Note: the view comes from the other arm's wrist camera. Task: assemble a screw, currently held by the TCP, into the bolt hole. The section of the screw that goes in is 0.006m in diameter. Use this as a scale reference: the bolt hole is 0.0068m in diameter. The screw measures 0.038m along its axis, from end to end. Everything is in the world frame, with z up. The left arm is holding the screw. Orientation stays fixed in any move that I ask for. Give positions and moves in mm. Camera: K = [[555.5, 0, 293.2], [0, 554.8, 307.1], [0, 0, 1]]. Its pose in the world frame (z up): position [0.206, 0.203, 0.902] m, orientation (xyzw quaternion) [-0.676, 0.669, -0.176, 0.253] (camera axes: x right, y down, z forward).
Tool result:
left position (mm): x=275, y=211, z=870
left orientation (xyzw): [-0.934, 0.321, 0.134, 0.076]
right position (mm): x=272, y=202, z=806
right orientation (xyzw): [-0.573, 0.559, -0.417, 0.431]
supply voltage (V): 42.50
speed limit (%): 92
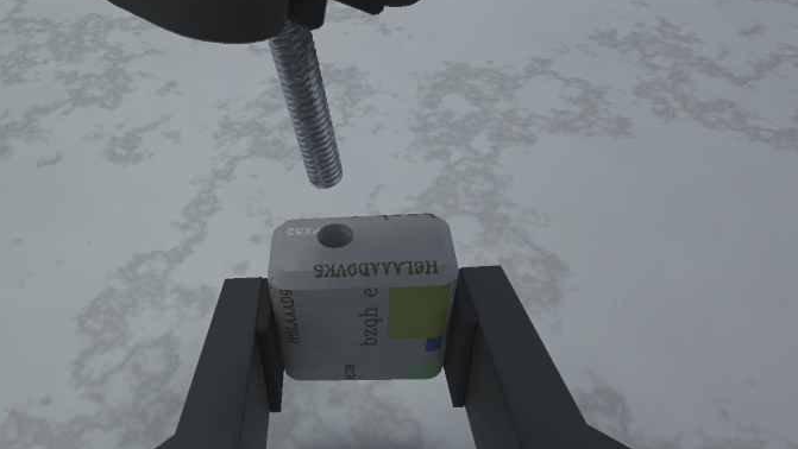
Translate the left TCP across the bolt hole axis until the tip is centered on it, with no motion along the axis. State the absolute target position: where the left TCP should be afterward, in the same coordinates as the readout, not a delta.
x=274, y=210, z=870
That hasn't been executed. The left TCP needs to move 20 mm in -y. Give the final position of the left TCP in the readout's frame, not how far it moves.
x=275, y=191, z=870
